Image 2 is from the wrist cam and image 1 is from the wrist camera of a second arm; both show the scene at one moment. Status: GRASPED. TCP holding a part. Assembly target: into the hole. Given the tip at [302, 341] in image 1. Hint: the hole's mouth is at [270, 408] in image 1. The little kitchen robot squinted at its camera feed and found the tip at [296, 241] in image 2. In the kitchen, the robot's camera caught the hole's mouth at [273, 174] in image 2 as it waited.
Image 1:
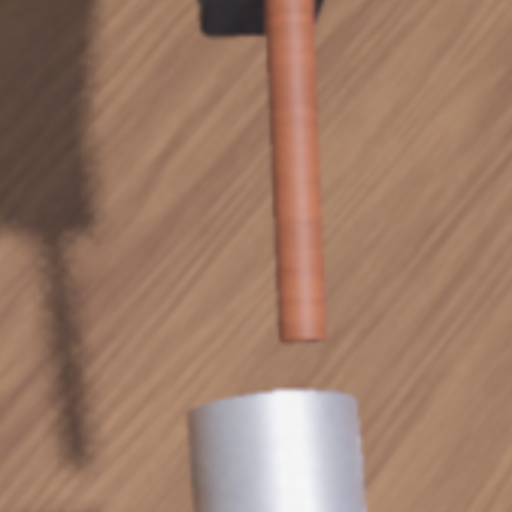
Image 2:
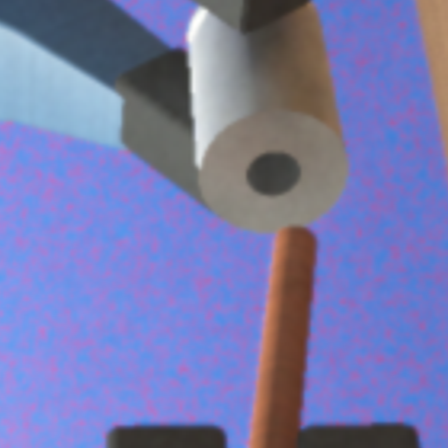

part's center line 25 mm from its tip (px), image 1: [291, 61]
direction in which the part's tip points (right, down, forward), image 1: [0.05, 1.00, 0.05]
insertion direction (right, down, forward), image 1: [0.07, 0.99, -0.10]
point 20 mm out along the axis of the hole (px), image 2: [290, 302]
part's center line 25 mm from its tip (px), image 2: [276, 419]
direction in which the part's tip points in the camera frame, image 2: [0.14, -0.68, 0.72]
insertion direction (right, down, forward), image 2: [-0.01, -0.67, 0.74]
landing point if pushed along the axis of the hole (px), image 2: [290, 203]
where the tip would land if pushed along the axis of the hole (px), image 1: [308, 409]
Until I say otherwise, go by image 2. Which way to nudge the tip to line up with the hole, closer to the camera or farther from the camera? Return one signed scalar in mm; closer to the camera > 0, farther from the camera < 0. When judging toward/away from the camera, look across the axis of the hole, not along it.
4.0
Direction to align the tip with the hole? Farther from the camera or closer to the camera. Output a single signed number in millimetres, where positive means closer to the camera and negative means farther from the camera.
4.0
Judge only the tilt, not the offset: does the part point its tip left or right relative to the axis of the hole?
right
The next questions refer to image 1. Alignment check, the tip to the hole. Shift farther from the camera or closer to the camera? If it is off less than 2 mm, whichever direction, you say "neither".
closer
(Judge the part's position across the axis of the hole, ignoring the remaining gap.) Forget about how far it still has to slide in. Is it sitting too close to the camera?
No
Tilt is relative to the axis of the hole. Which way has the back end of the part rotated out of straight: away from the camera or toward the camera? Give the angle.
Toward the camera, 8°
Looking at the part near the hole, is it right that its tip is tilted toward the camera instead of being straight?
No
